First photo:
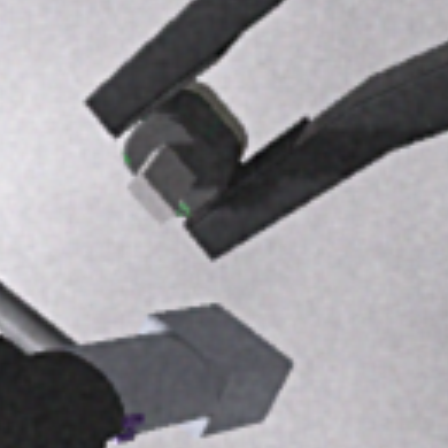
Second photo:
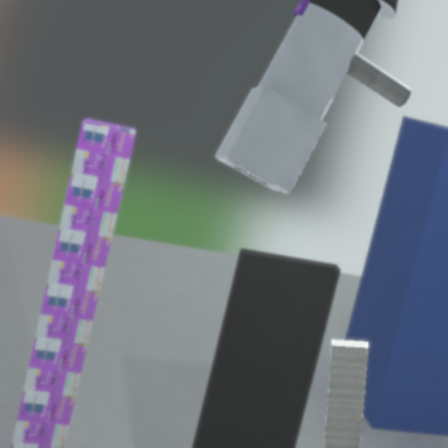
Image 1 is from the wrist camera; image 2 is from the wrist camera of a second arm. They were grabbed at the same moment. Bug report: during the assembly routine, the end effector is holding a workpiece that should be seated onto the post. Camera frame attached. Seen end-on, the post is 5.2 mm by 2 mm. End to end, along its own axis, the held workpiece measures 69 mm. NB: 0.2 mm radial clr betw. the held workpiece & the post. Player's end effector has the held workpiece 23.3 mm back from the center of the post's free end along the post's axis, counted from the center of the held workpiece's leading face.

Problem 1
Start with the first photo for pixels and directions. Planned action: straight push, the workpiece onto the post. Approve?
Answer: Not yet. Swing the workpiece's rear end 27° right and 7° down in the image, pivoting on its leading end. Twist it 21° clockwise, as seen from its rear end. Move the workpiece 11 mm left and 11 mm up in the image. Then slide it straight on.
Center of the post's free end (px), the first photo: (150, 200)
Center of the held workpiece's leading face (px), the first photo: (240, 362)
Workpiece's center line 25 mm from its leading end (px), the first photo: (75, 395)
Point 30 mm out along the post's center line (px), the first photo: (105, 266)
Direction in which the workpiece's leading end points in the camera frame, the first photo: [0.45, -0.11, 0.89]
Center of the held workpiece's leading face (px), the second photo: (251, 175)
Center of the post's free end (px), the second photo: (350, 343)
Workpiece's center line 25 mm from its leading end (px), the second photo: (335, 20)
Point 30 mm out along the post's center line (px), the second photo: (366, 133)
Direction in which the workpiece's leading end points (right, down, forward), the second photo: [-0.45, 0.87, -0.18]
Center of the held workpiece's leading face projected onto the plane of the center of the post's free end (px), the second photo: (241, 340)
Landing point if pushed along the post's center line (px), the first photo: (261, 302)

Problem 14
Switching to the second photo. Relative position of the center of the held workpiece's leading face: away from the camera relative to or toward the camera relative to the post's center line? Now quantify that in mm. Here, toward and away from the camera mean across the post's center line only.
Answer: Toward, 1 mm

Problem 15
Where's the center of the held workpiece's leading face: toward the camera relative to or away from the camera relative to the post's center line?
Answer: Toward

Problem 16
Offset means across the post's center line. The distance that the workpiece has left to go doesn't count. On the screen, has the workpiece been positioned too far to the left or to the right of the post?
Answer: It has been positioned too far to the left.

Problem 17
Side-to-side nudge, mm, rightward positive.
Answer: 15 mm
